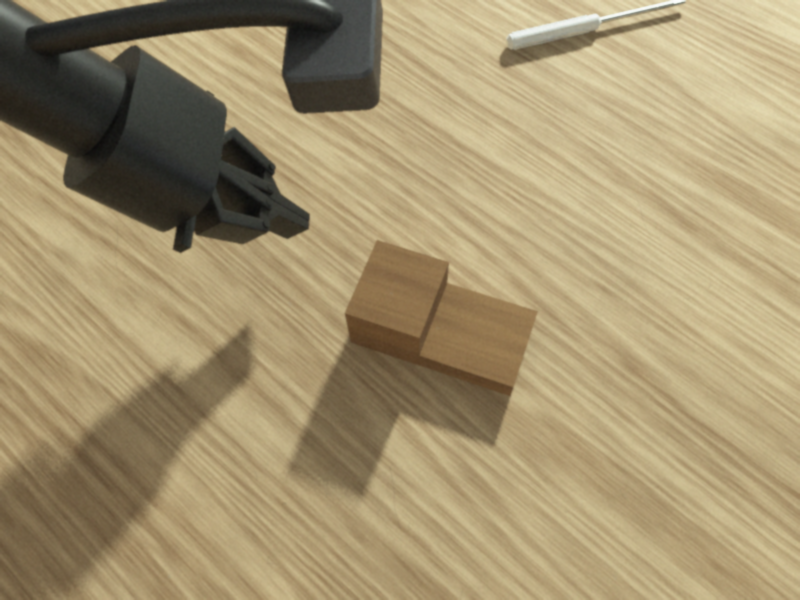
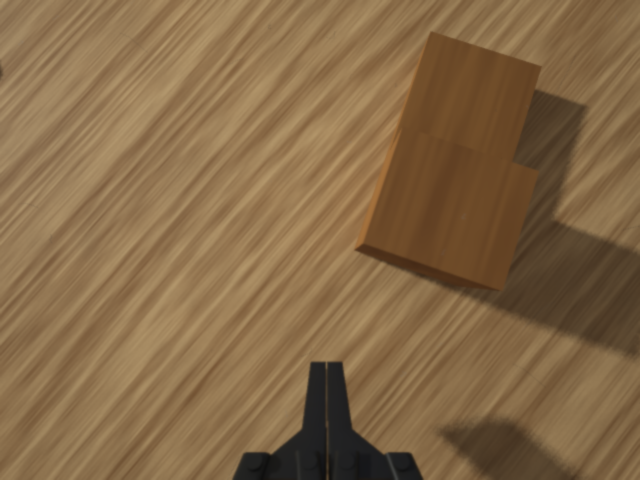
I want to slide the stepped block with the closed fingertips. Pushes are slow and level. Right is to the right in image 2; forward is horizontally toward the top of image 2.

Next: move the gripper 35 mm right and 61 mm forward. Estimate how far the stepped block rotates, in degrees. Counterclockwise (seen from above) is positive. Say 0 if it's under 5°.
0
